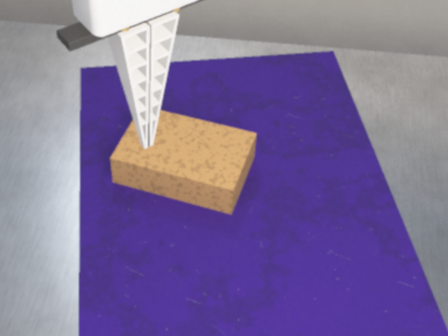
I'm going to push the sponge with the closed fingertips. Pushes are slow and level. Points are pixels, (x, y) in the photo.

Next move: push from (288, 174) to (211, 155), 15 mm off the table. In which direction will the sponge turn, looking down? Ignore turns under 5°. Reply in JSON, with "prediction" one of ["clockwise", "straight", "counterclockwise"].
{"prediction": "counterclockwise"}
